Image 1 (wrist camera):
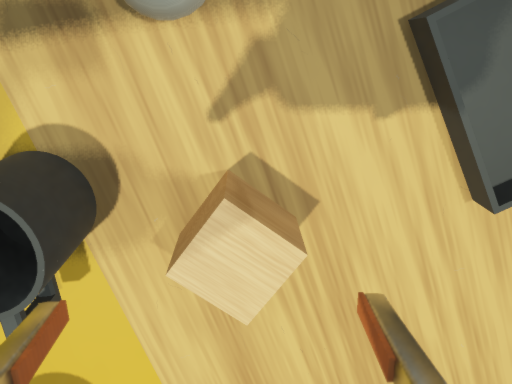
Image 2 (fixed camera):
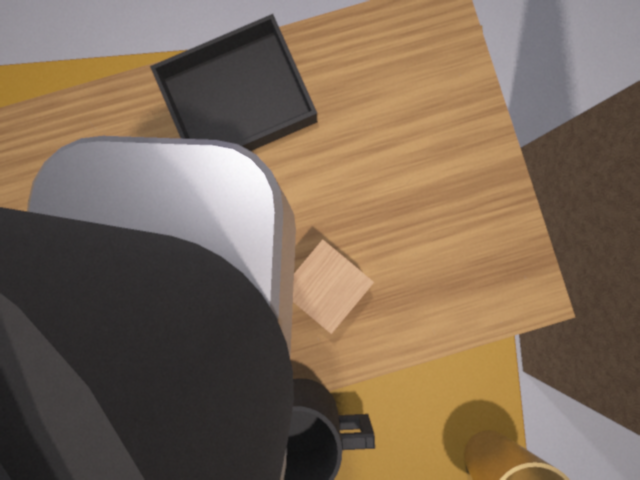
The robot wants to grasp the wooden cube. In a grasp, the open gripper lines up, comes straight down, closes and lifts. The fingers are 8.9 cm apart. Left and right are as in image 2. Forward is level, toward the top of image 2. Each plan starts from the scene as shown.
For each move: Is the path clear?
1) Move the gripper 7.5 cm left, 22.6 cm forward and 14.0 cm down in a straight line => Yes.
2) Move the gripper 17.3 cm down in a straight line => No.
